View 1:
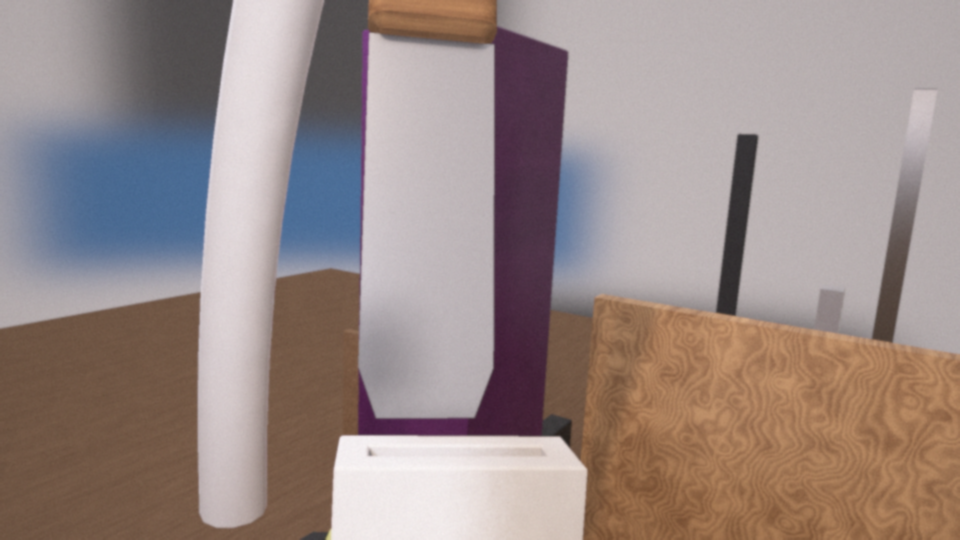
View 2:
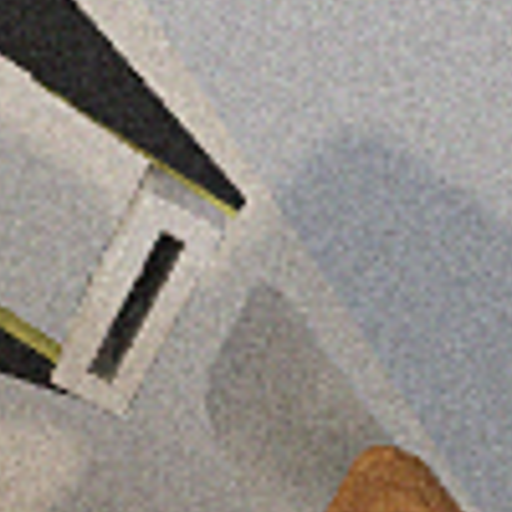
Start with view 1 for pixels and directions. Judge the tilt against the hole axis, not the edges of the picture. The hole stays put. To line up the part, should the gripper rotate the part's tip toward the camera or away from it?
Rotate the tip 13° away from the camera.
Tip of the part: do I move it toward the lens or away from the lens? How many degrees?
Away from the lens, 13°
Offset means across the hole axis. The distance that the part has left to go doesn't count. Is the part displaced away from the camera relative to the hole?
Yes
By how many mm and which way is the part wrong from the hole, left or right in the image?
5.2 mm left
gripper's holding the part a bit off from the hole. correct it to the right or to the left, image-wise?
to the right
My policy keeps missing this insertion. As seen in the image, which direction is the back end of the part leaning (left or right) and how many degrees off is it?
Left, 2 degrees
